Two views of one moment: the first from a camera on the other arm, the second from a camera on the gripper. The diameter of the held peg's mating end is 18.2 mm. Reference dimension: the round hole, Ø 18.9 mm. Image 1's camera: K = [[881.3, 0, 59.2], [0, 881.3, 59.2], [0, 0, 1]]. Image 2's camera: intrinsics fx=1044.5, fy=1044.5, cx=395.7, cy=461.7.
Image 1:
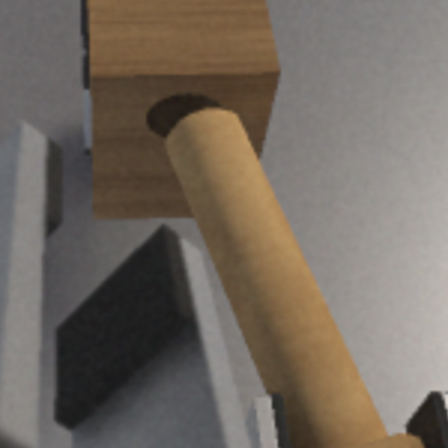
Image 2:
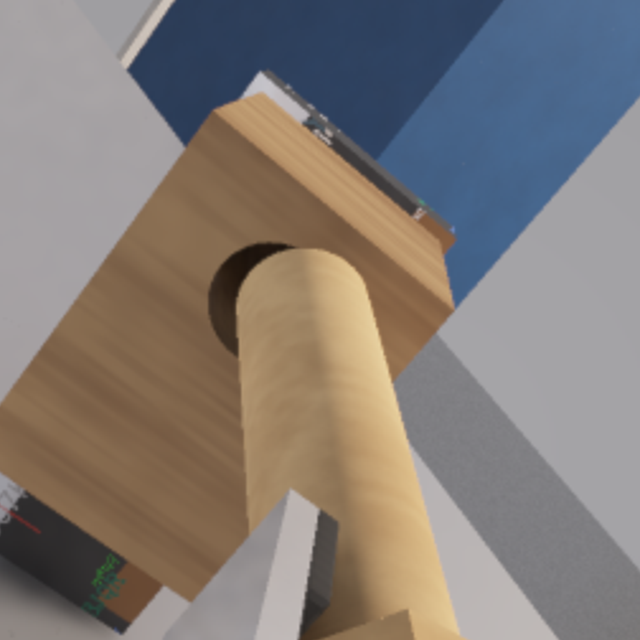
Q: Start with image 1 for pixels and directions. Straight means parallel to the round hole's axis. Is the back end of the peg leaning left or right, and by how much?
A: Right, 15.0°

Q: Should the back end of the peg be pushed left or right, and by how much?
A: Left, 15.0°

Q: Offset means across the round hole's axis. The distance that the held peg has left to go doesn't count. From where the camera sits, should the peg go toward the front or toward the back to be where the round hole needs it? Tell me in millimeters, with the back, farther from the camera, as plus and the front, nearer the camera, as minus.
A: +4.4 mm

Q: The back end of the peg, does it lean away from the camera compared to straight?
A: Yes

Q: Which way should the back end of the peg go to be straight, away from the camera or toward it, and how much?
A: Toward the camera, 8.3 degrees.

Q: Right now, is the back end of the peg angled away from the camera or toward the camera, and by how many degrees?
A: Away from the camera, 8.3 degrees

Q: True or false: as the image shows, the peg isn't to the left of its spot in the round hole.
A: True

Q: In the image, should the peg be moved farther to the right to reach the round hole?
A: No
